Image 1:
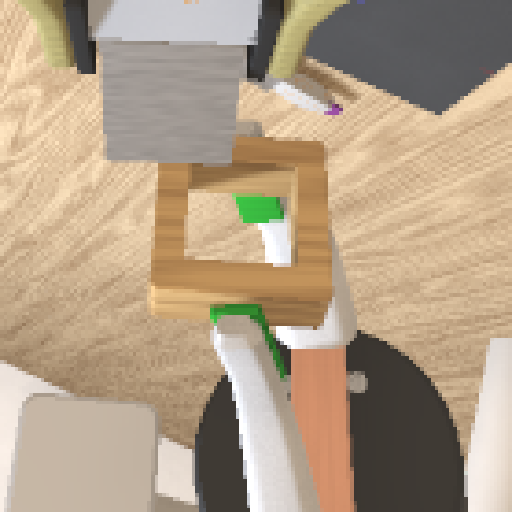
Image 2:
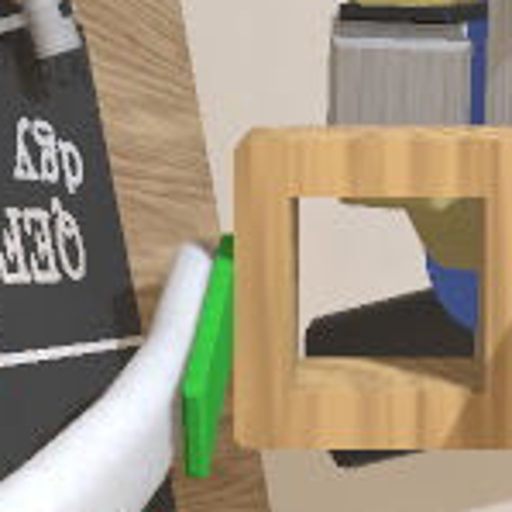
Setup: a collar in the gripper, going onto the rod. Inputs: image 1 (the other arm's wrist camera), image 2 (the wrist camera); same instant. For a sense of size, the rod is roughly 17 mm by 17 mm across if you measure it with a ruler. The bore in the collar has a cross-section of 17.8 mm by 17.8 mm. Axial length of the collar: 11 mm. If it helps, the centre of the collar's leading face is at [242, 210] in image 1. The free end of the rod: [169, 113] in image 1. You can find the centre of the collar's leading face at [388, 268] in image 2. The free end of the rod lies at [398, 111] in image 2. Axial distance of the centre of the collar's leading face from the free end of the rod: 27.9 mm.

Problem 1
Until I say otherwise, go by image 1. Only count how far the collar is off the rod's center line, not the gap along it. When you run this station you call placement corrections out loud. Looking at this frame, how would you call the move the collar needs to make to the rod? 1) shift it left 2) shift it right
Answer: 1
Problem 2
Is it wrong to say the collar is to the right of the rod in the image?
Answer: No
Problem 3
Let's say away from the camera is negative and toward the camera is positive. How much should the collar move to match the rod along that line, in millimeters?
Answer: +1.7 mm
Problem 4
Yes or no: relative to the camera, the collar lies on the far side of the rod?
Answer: Yes
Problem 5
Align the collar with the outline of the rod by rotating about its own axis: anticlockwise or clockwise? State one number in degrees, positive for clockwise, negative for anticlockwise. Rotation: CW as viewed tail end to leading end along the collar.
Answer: 2
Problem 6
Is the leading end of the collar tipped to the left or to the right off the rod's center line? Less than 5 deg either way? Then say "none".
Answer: none
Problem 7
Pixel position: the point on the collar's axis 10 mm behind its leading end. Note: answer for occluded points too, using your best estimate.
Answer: [237, 239]
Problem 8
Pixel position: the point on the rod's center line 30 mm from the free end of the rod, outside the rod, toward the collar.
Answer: [166, 218]
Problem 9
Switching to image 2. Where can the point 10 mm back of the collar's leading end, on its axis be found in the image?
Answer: [388, 293]
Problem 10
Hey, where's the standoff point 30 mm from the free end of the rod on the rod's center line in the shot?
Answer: [400, 147]
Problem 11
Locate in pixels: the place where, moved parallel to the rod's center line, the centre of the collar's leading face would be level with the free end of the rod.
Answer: [388, 214]
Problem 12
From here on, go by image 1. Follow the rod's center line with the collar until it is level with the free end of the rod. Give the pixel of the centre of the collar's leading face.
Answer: [256, 112]
